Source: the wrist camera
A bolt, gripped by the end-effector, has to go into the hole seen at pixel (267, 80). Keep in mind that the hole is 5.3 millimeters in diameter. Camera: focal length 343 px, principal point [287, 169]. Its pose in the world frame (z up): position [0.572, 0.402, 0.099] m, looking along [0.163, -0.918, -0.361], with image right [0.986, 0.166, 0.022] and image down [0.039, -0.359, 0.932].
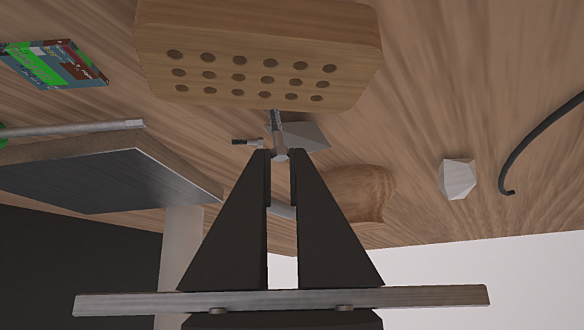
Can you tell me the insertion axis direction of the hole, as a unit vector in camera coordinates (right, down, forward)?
[-0.02, -0.93, 0.36]
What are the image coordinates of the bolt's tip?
[273, 110]
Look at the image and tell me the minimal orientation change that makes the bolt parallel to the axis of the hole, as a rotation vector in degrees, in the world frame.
[1, -7, 0]
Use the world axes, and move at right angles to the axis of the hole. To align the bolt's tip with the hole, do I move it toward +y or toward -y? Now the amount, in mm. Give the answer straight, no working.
+y, 2.5 mm
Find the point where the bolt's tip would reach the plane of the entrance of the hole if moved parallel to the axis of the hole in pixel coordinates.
[273, 85]
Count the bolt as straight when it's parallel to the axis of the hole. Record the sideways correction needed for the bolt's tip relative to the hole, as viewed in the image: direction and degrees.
Right, 7°
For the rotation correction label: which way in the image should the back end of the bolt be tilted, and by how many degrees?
Left, 7°
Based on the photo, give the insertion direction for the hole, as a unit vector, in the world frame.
[0.00, 0.00, -1.00]
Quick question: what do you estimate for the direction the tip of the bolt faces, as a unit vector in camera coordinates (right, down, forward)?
[-0.14, -0.92, 0.36]
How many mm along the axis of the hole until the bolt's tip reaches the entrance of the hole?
11.6 mm
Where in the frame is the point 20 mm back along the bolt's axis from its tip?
[280, 157]
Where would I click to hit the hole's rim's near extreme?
[267, 76]
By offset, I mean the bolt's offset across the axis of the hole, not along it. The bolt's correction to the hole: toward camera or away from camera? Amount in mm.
Toward camera, 2.8 mm.
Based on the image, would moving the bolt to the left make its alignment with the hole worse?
No
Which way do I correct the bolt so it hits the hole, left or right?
left
